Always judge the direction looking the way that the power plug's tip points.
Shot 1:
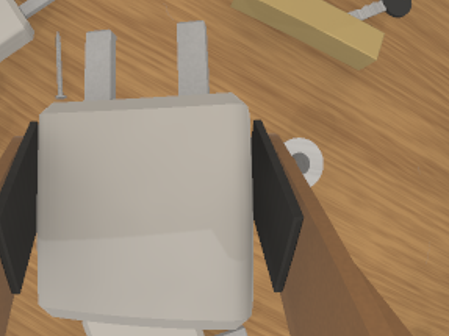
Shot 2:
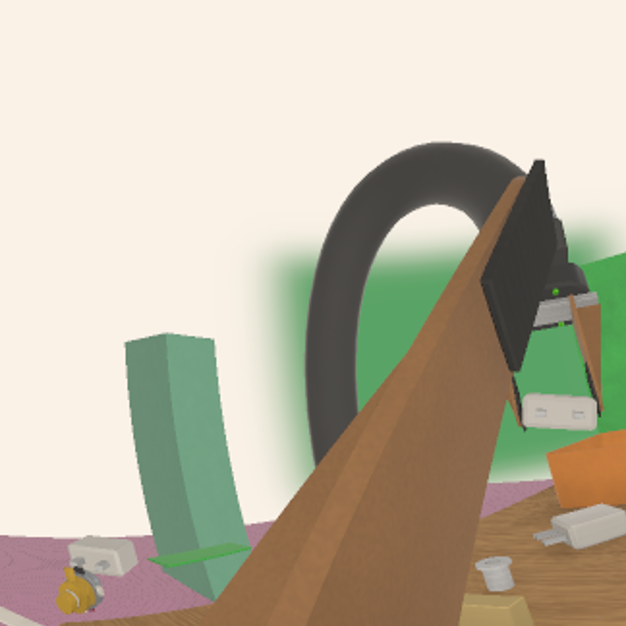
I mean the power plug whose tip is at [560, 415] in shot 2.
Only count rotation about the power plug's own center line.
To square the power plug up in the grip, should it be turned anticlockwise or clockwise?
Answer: clockwise

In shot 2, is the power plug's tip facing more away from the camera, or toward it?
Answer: toward

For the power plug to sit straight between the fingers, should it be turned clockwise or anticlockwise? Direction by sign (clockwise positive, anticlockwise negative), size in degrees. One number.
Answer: 15
